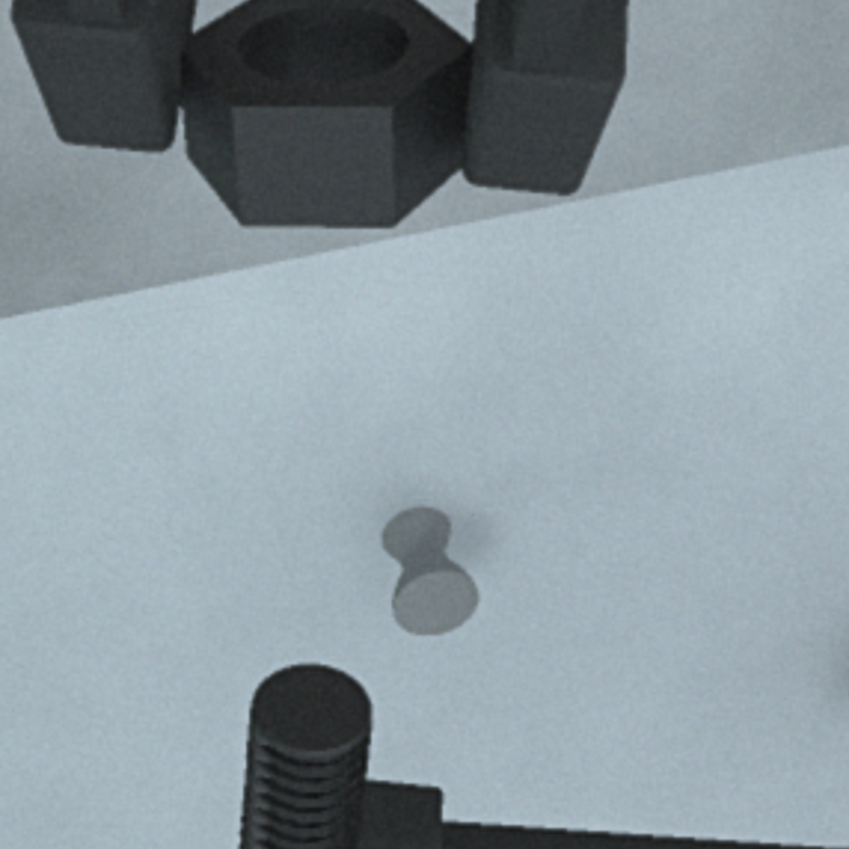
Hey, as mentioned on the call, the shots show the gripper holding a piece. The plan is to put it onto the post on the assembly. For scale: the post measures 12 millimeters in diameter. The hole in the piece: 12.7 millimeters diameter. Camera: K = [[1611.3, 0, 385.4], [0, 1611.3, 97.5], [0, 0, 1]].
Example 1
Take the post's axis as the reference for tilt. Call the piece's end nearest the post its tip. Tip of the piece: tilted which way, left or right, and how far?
7° to the right
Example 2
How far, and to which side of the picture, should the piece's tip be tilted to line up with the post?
7° to the left
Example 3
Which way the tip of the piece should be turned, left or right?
It should be turned to the left.
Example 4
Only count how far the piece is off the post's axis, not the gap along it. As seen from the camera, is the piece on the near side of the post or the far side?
near
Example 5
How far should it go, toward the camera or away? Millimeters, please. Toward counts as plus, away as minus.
-3.0 mm
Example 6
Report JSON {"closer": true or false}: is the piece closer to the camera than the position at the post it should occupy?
{"closer": true}
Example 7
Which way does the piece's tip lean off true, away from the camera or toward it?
Away
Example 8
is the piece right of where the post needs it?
no
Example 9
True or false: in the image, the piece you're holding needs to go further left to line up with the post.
False
